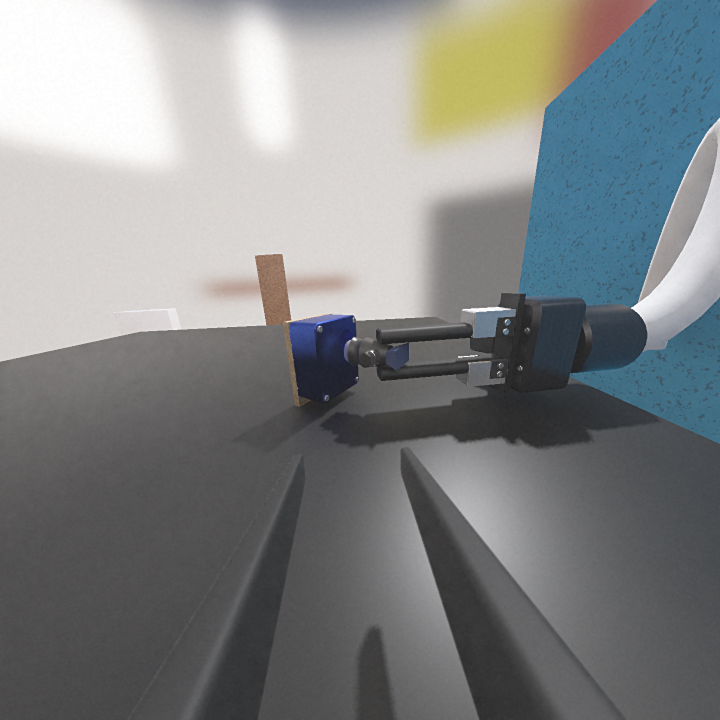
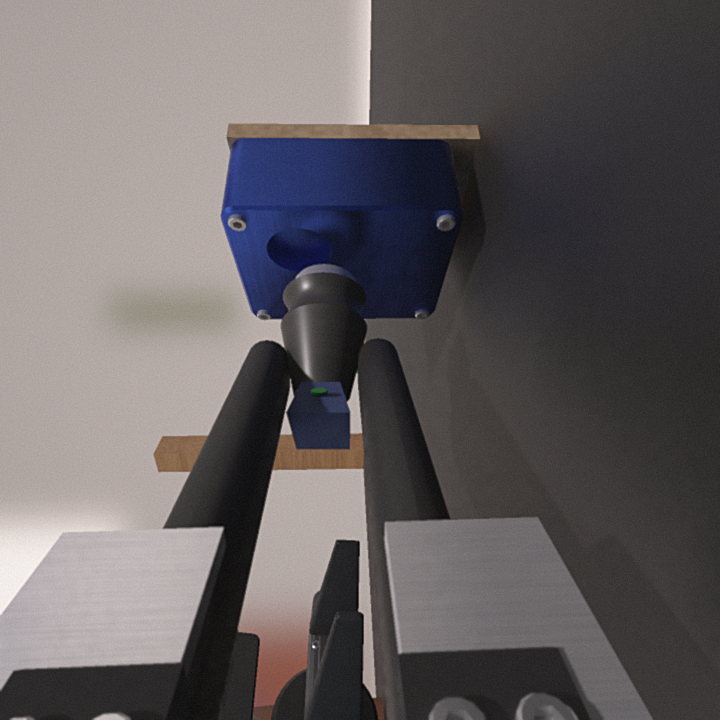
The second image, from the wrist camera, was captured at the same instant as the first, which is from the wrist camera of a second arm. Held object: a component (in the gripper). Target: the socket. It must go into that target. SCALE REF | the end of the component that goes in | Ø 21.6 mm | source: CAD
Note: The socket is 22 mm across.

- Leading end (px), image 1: (349, 351)
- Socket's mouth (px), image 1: (346, 340)
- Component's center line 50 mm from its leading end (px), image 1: (398, 355)
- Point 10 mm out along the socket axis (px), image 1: (354, 341)
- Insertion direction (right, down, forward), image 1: [-0.83, -0.13, 0.54]
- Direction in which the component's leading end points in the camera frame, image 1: [-0.85, -0.11, 0.51]
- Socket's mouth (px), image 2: (299, 251)
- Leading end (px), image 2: (325, 284)
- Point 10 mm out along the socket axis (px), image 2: (298, 275)
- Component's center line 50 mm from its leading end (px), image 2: (321, 419)
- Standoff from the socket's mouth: 0.84 cm
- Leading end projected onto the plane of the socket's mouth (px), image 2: (325, 264)
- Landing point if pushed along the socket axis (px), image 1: (342, 350)
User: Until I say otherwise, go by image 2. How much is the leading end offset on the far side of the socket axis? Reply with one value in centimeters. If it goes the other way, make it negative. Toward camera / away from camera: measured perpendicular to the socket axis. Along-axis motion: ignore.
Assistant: 0.65
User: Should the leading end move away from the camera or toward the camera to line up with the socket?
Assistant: Toward
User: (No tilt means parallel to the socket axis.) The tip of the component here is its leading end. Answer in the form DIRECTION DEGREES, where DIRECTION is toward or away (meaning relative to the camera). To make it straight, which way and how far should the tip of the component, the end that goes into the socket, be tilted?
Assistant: toward 2
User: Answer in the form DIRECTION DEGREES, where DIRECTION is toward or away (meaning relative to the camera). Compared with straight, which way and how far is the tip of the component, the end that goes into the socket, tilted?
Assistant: away 2
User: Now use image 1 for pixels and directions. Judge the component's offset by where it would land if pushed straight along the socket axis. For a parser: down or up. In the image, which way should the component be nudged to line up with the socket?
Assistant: up
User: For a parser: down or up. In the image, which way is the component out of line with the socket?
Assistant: down
